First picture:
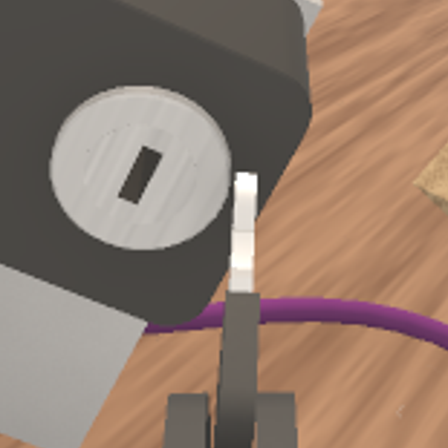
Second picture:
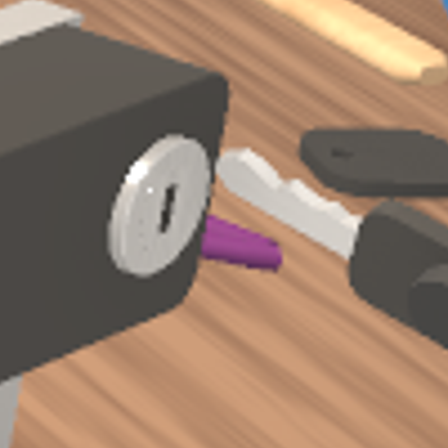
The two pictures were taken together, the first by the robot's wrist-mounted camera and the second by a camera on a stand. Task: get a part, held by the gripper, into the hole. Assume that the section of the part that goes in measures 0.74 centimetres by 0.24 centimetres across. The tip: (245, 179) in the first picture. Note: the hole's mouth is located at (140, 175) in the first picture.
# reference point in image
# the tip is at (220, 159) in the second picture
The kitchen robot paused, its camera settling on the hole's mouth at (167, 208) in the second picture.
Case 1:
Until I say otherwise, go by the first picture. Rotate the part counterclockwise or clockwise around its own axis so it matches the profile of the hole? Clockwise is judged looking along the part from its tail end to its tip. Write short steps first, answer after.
Across its tip, its midline runs from (235, 178) to (255, 180)
Matched to the hole, that would run from (236, 176) to (254, 182)
So it's rolled about 22° counterclockwise
Answer: Clockwise

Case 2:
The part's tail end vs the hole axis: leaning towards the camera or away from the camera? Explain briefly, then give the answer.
If it were straight, the part would be seen about 29° from end-on
It's seen about 43° from end-on
Its tail end leans 43 - 29 = 14° away from the camera, so its tip points towards the camera
Answer: Away
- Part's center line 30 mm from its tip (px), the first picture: (235, 381)
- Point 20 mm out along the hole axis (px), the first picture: (126, 266)
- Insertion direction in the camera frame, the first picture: [0.01, -0.45, 0.89]
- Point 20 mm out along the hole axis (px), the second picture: (288, 251)
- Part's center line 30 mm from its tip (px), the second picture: (398, 261)
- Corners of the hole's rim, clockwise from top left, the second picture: (166, 187), (177, 182), (168, 230), (157, 234)
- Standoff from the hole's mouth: 0.4 mm
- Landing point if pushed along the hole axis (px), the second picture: (218, 159)
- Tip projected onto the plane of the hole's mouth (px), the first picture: (245, 177)
